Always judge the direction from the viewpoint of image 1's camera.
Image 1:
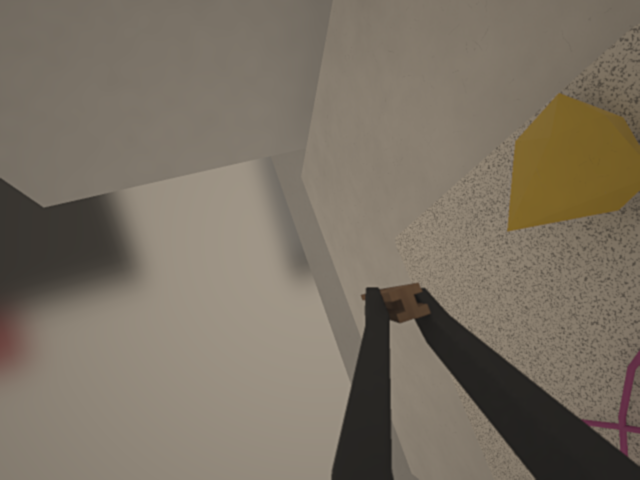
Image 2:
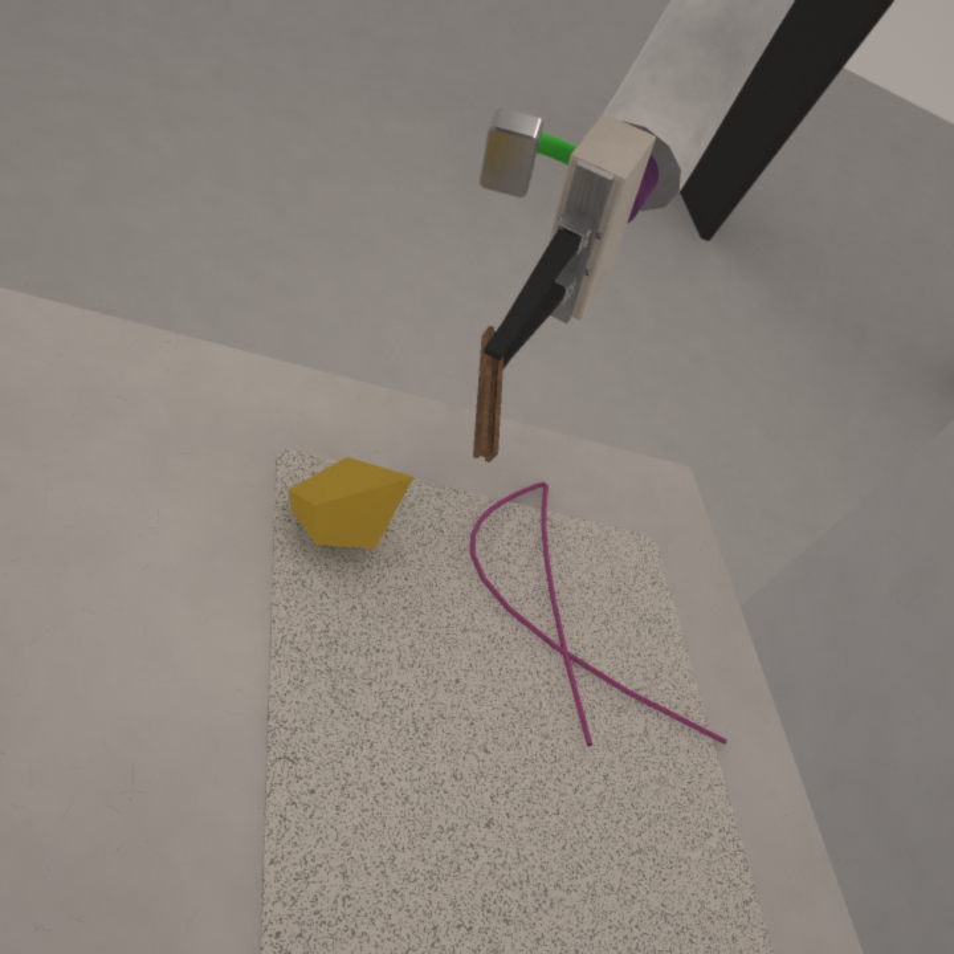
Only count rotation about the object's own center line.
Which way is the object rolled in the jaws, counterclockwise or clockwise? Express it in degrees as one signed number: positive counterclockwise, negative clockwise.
19
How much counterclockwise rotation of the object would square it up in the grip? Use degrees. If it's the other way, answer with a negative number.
-19
